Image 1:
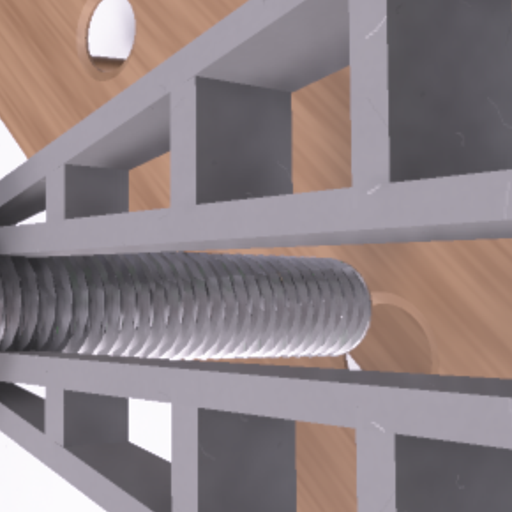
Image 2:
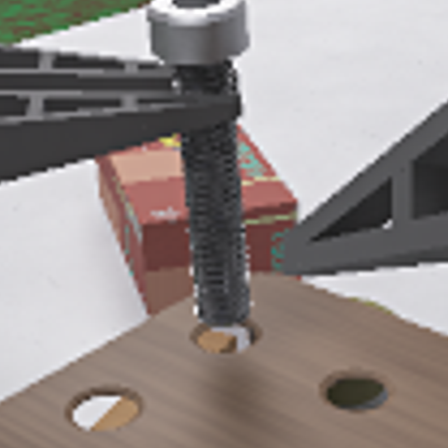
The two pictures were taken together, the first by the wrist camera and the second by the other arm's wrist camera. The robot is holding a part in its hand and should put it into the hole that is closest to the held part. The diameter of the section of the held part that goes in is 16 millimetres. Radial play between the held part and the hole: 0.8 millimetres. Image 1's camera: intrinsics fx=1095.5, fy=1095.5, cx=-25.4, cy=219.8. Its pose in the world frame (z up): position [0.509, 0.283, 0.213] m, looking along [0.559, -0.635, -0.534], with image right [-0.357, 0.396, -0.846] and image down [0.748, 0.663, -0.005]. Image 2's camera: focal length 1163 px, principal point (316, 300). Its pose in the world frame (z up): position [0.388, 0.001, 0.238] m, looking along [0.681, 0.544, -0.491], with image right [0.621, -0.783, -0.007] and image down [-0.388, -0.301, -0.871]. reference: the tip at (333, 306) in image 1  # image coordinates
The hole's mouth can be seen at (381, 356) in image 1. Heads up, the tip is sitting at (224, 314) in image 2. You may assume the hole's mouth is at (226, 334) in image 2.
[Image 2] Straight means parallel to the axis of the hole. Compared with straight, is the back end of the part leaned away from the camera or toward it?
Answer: Toward the camera
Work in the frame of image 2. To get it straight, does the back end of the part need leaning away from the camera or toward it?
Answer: Away from the camera
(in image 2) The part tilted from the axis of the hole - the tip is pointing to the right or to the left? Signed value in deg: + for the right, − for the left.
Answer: 2
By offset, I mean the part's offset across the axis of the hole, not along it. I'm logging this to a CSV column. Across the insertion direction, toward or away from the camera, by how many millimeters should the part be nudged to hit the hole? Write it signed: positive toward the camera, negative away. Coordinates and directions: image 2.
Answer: -8.7
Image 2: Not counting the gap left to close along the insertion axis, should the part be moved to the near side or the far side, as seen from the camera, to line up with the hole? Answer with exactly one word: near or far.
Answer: far
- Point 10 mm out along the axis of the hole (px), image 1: (341, 360)
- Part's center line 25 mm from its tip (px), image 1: (224, 305)
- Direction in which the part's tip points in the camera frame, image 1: [0.83, 0.05, 0.56]
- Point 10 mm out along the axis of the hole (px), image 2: (224, 305)
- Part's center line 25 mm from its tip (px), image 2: (217, 238)
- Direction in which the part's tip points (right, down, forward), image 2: [0.03, 0.85, 0.53]
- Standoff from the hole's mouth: 12.0 mm
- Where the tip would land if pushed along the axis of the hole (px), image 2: (226, 349)
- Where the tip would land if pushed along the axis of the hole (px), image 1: (381, 304)
